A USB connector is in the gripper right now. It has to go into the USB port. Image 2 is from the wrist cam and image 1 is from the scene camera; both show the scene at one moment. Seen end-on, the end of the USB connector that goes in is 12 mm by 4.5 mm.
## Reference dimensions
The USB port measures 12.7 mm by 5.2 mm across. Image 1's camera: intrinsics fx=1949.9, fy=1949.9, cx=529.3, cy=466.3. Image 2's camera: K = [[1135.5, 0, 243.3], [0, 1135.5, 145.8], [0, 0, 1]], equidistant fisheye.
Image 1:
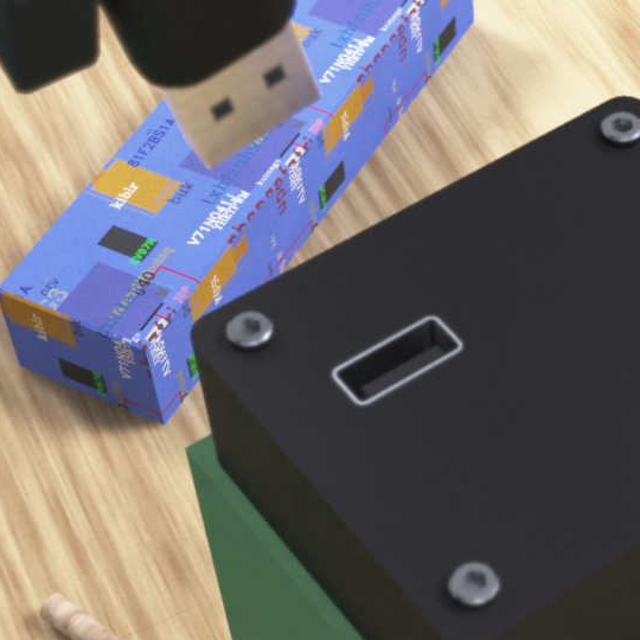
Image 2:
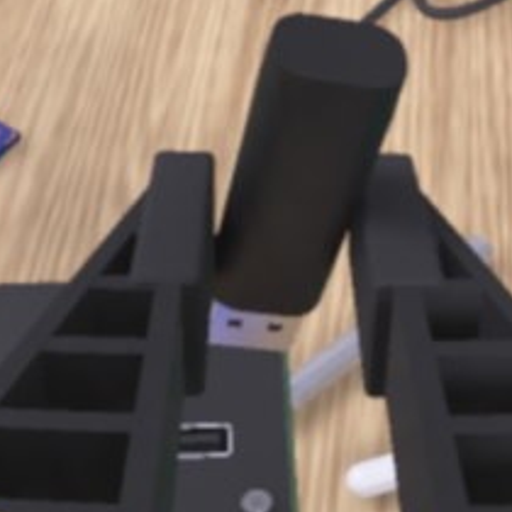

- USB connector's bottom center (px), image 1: (254, 120)
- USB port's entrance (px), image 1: (397, 359)
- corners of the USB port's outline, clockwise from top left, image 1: (333, 373), (432, 317), (461, 346), (361, 404)
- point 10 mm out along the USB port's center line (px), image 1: (391, 296)
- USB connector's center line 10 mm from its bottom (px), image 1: (220, 43)
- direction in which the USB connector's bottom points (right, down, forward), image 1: [0.17, 0.49, 0.86]
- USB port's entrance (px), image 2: (190, 441)
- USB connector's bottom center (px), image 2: (247, 334)
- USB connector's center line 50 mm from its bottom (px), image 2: (332, 71)
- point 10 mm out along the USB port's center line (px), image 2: (185, 412)
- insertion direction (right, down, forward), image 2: [0.03, 0.67, 0.75]
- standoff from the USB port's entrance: 37 mm
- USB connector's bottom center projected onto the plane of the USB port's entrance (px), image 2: (254, 455)
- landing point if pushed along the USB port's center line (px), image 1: (298, 387)
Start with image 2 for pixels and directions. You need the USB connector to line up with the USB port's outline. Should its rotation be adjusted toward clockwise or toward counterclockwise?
It should be adjusted toward counterclockwise.
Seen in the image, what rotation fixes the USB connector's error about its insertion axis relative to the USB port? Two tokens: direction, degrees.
anticlockwise 3
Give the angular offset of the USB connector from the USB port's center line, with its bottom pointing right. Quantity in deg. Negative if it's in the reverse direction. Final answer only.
-12
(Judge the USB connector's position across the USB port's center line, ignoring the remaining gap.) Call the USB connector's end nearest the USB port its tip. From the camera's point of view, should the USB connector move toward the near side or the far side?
Toward the far side.
